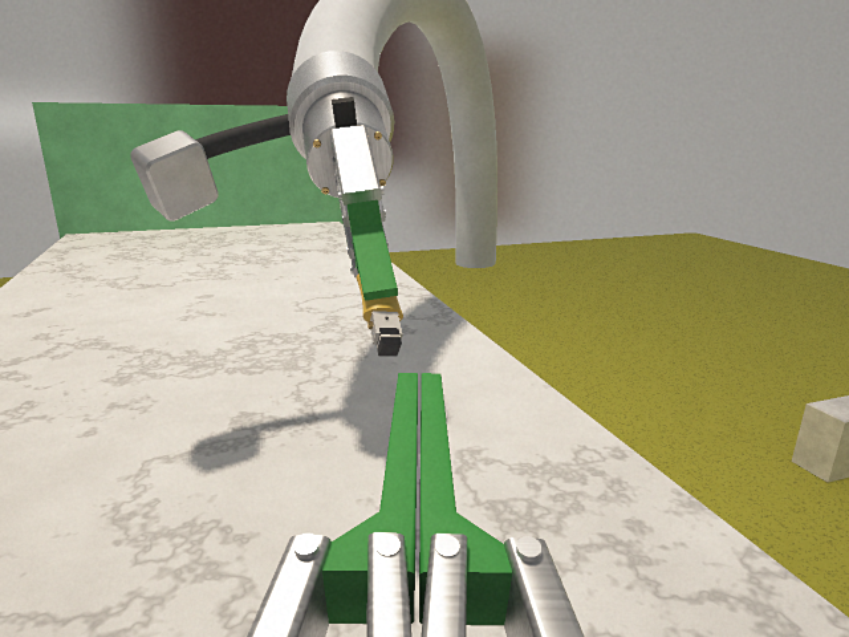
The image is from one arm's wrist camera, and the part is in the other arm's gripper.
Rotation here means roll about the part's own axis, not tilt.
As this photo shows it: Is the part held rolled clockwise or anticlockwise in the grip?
clockwise
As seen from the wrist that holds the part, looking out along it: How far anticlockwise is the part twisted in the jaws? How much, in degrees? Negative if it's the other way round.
17
